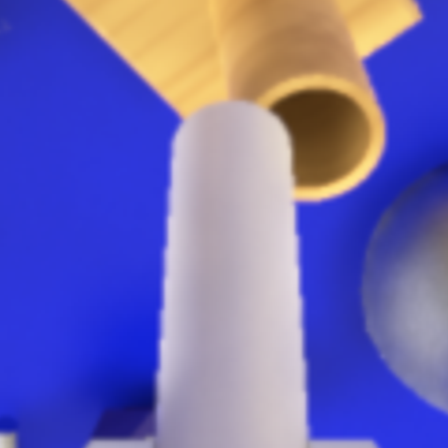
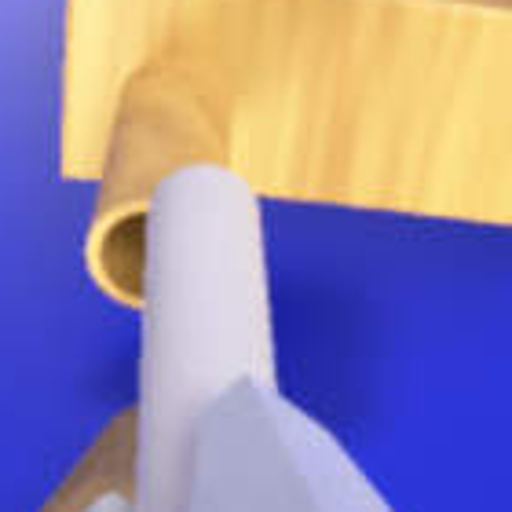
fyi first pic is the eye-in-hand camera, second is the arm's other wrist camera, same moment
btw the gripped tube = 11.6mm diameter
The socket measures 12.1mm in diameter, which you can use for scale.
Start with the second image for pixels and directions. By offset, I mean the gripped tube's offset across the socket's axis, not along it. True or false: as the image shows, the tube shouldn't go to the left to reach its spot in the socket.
False
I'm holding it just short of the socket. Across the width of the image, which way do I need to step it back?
To the left.
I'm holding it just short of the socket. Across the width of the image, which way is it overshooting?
To the right.
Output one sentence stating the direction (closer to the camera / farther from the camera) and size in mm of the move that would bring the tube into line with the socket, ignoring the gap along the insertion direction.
Move it 6.8 mm farther from the camera.
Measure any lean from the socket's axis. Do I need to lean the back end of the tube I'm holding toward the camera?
No.
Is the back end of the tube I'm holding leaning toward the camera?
Yes.
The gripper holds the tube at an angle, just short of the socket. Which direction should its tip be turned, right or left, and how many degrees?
Right, 3 degrees
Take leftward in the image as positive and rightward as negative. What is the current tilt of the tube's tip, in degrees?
3°
